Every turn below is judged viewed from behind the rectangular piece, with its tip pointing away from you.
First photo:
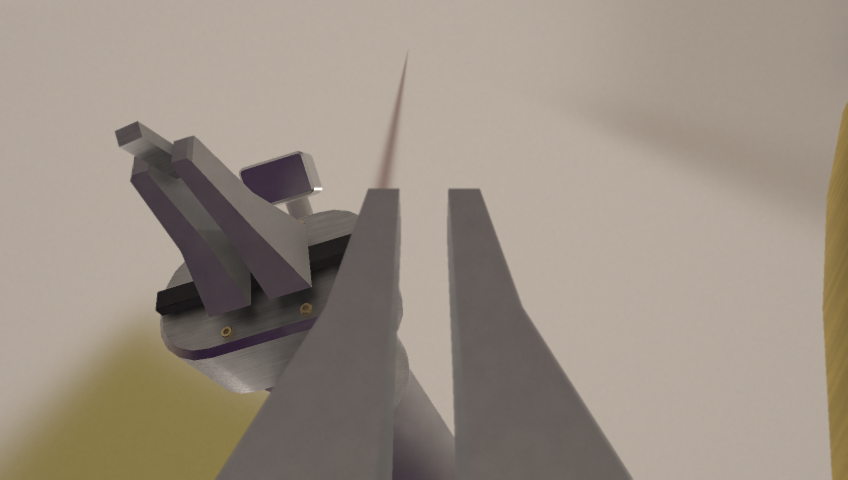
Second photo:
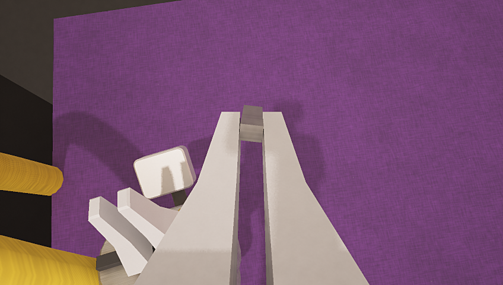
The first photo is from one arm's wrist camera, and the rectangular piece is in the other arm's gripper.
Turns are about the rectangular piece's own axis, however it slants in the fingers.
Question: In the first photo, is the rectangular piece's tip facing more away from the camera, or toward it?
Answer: Toward
